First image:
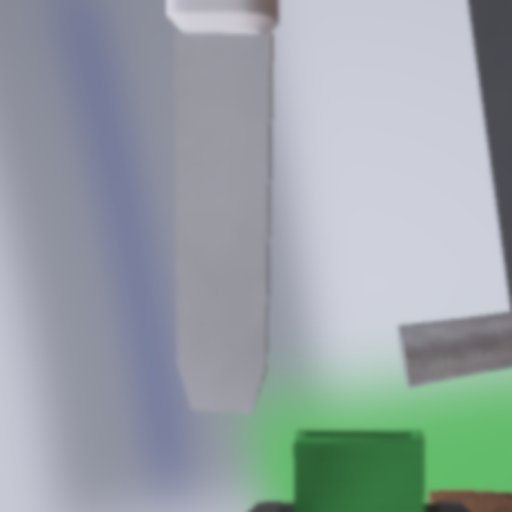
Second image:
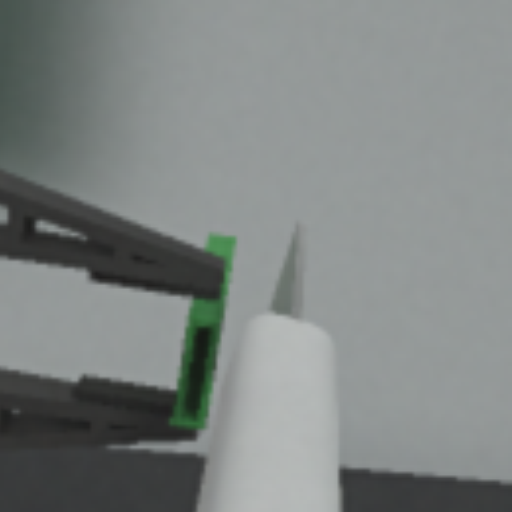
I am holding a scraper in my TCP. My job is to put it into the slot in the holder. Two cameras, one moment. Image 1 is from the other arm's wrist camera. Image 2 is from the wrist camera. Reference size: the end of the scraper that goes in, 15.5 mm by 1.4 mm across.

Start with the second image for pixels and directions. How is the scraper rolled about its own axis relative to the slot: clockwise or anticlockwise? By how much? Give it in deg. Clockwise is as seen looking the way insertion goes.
9° clockwise
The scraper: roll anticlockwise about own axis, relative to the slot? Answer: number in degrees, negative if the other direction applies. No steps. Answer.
-9
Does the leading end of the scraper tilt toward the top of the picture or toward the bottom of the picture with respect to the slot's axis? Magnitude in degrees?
2° up
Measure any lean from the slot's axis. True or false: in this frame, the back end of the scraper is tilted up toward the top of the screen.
False
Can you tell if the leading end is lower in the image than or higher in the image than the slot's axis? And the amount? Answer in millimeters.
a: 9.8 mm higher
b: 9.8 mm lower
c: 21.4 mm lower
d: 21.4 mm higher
d
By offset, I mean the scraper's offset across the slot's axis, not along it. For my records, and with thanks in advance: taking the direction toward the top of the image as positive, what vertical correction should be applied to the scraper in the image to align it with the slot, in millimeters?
-21.4 mm
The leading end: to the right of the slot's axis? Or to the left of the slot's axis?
right
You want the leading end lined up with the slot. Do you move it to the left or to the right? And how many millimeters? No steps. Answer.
15.9 mm left
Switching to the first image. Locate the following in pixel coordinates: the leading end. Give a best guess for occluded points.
(221,411)
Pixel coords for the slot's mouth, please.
(359,434)
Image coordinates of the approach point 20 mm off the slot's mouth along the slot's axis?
(358,308)
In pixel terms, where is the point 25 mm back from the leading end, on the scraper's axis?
(222,266)
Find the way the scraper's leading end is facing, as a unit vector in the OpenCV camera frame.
[-0.04, 0.97, 0.23]
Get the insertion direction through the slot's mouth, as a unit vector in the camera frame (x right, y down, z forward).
[0.01, 0.98, 0.21]
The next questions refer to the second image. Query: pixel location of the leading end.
(289,254)
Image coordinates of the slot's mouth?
(196,373)
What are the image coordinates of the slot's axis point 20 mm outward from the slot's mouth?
(189,409)
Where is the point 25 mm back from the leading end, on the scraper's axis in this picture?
(285,295)
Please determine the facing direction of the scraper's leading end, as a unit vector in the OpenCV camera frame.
[0.05, -0.28, 0.96]
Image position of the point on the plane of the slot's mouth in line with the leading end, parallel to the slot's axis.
(289,254)
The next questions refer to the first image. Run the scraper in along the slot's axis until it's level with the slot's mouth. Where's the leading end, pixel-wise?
(221,413)
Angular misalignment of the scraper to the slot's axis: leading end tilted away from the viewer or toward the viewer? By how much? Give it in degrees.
1° away
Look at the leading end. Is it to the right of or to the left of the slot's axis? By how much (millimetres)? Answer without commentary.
22.4 mm left
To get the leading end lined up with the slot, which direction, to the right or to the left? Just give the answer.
right
